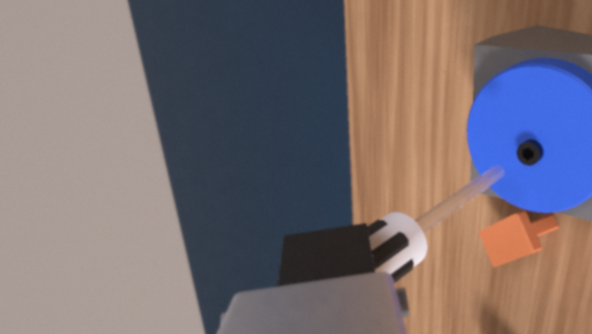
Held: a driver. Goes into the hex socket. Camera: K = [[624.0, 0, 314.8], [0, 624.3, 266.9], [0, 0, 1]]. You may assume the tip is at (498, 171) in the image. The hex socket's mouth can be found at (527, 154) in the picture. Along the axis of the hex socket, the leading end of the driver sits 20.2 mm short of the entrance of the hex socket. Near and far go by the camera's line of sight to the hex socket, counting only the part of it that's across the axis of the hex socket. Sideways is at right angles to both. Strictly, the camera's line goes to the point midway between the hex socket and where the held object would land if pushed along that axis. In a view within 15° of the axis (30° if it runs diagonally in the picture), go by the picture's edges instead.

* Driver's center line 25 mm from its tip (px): (457, 200)
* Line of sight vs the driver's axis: 36°
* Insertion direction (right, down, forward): [0.67, -0.45, 0.59]
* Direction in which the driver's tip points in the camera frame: [0.68, -0.45, 0.58]
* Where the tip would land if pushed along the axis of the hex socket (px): (527, 150)

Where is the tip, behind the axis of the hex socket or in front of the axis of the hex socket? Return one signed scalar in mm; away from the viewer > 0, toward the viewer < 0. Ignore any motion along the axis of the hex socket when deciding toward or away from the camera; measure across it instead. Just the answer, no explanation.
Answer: -0.9

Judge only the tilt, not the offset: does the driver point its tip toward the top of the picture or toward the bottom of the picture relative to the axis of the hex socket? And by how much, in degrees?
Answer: 0°

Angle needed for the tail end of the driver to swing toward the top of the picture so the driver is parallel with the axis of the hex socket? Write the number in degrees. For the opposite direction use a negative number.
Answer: 0
